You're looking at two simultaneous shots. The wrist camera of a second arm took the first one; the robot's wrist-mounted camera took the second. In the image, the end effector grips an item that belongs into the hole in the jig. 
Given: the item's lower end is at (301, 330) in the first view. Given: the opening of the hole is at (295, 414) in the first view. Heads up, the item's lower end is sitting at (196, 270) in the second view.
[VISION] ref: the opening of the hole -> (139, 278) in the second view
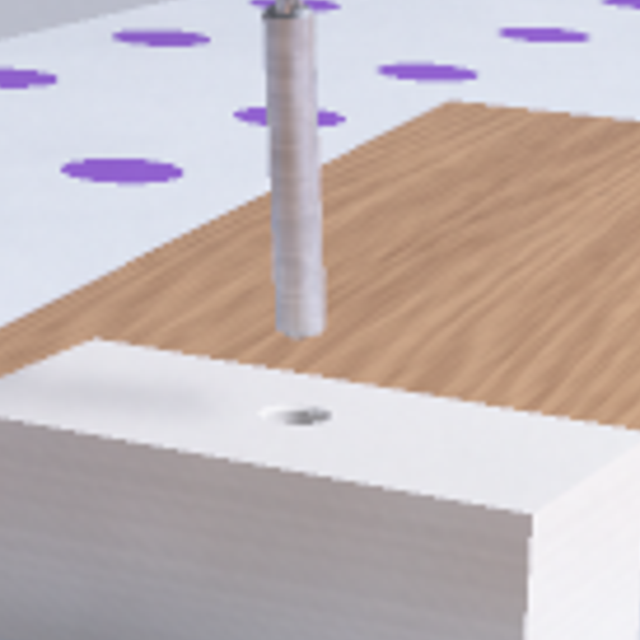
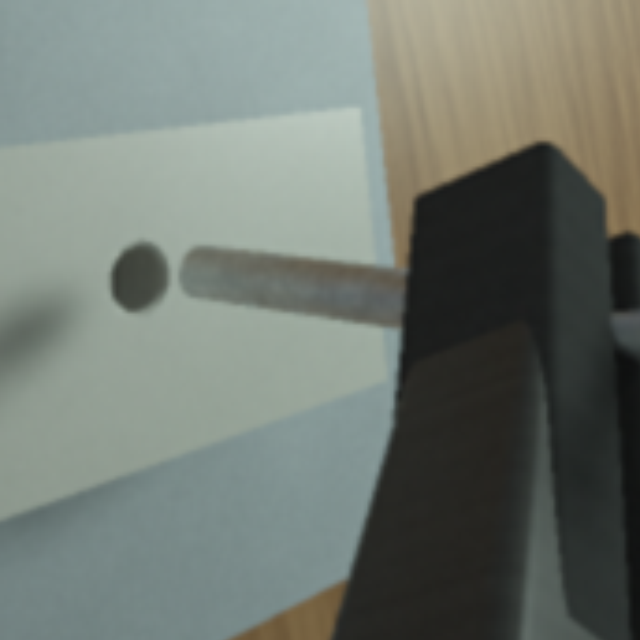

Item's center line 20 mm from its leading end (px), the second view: (367, 294)
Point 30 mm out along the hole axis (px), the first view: (302, 63)
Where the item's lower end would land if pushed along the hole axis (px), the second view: (141, 274)
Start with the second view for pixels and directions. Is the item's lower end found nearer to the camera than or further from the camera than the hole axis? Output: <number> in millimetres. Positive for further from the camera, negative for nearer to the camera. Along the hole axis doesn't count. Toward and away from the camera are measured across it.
0
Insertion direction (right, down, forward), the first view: [-0.05, 0.88, 0.46]
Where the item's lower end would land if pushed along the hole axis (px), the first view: (299, 414)
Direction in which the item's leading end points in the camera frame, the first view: [0.00, 0.83, 0.56]
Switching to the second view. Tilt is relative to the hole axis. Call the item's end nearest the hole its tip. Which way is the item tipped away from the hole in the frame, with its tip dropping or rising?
rising
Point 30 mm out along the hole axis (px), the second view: (389, 263)
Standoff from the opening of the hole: 7 mm
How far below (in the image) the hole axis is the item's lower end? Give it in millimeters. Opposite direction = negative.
0
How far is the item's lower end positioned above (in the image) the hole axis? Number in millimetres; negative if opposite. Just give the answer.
0
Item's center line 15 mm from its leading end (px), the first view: (294, 160)
